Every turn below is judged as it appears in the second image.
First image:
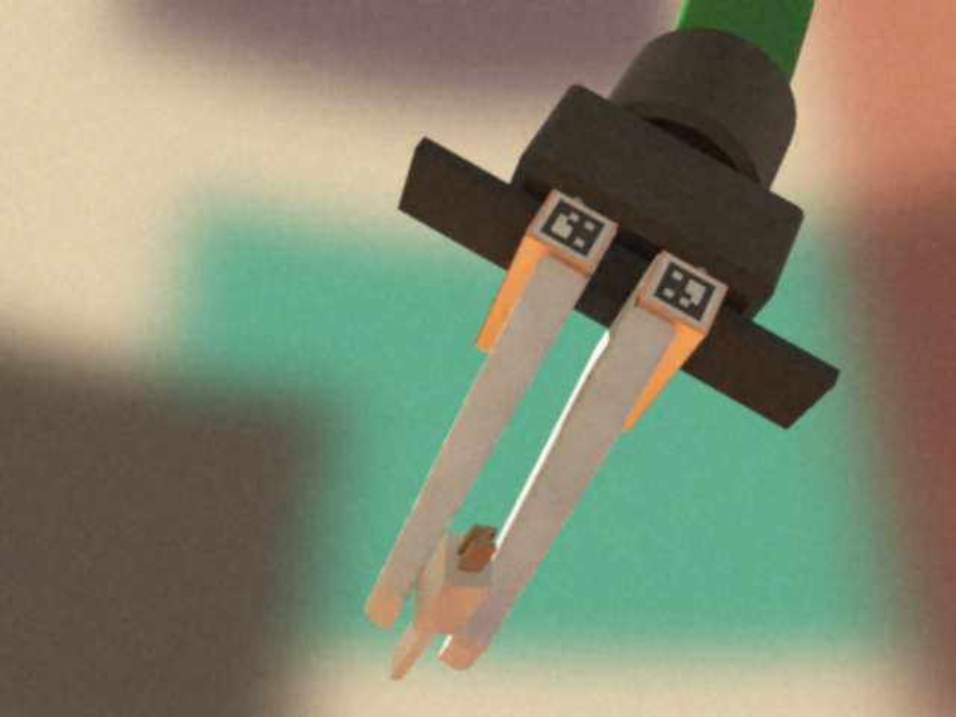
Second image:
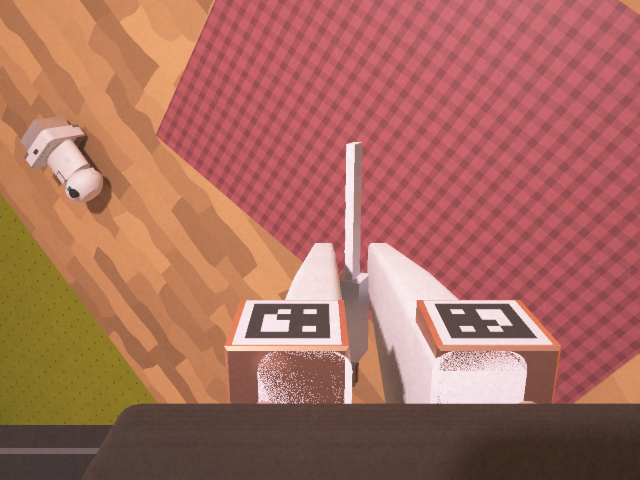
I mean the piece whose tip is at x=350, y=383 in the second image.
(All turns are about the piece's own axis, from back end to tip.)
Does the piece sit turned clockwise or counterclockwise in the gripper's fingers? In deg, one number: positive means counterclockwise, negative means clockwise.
-25
